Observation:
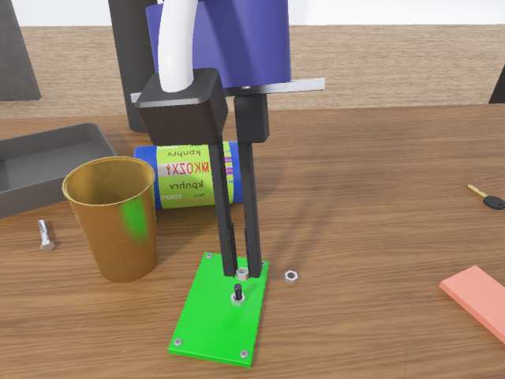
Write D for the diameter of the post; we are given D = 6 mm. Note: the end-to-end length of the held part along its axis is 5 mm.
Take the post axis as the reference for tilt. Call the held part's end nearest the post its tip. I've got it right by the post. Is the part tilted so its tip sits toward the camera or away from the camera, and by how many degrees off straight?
Tip toward the camera, 17°
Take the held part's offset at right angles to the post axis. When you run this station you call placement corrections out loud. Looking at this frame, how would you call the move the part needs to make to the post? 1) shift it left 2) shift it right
1
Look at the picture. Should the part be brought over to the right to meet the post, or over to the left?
left
